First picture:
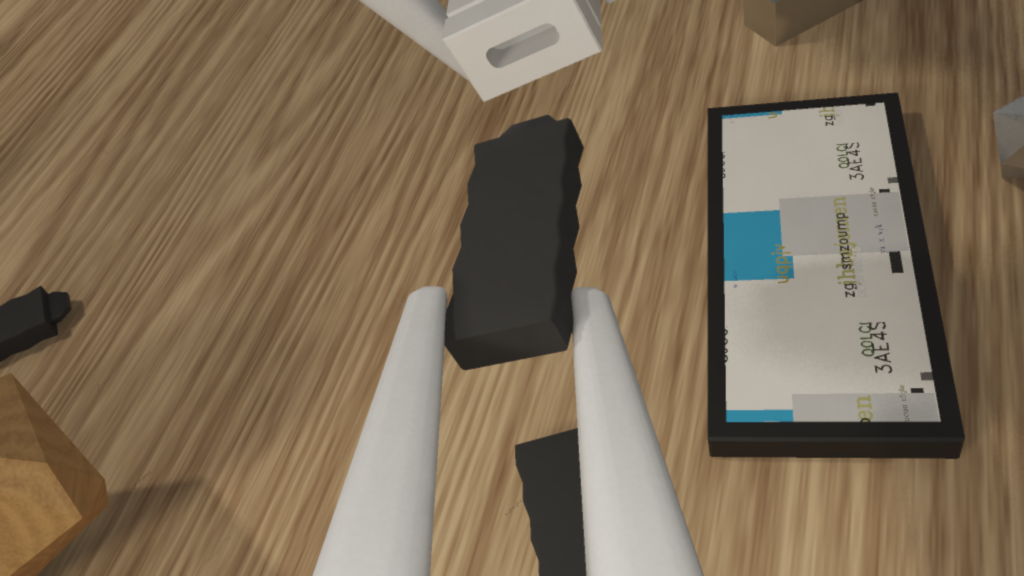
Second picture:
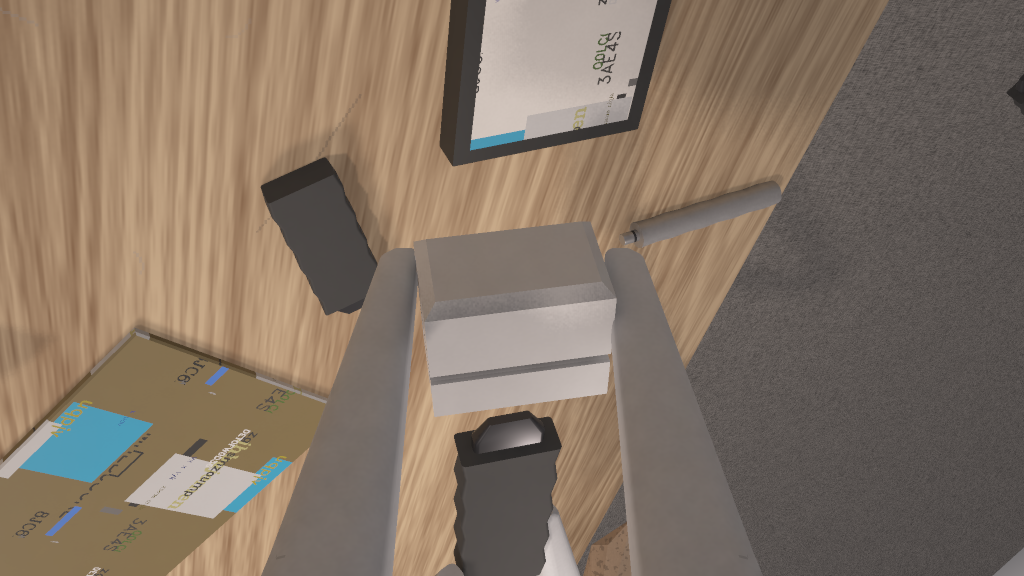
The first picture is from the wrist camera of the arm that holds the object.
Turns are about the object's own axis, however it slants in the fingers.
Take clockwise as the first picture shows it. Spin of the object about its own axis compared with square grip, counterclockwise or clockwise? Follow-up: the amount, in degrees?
Counterclockwise, 23°
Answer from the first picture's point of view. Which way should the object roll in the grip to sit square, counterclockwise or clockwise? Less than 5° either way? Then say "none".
Clockwise
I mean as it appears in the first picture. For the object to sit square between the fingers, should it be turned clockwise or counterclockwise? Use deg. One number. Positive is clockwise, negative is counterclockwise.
23
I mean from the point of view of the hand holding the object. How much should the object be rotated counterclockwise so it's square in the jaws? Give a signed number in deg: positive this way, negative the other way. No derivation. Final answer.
-23
